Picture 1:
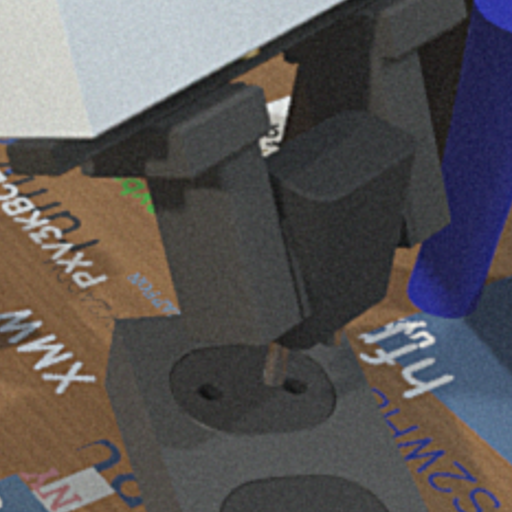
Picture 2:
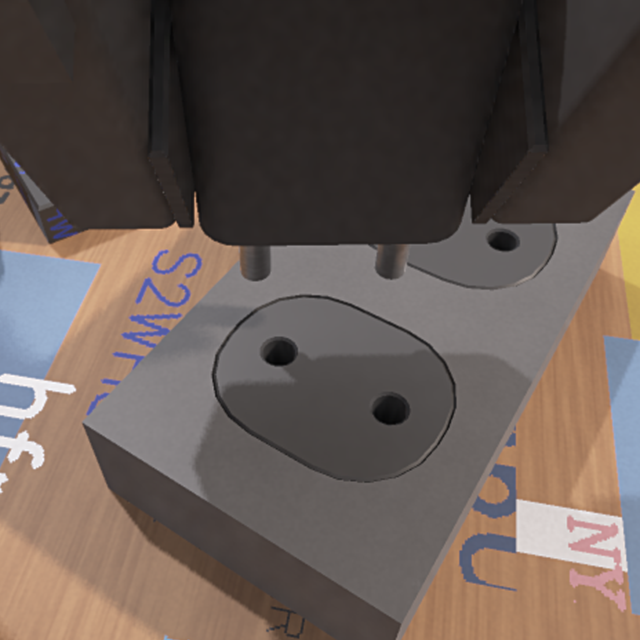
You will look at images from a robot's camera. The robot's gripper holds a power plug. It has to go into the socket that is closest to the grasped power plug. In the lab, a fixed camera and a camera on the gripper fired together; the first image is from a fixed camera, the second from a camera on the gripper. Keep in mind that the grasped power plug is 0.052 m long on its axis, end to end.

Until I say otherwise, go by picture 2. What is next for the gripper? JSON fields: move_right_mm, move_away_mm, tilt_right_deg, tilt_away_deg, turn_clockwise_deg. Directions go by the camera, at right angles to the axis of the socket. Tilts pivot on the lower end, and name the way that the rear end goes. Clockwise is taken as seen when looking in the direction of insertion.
{"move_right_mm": 2.4, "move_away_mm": -9.1, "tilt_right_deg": 0, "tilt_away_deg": 4, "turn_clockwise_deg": 34}
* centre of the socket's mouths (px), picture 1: (252, 388)
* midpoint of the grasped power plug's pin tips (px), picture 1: (301, 361)
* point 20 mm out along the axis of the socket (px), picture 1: (269, 318)
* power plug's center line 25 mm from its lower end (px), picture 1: (318, 266)
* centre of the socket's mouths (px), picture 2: (332, 379)
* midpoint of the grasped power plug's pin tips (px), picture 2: (322, 270)
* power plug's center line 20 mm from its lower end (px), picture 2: (329, 162)
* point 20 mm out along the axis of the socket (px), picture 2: (339, 286)
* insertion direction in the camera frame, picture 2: [0.01, 0.64, 0.77]
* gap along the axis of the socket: 13 mm
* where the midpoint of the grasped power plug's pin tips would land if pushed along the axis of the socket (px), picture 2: (319, 330)
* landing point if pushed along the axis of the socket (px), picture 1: (290, 407)
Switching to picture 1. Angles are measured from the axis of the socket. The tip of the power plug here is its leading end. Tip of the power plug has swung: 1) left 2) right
2
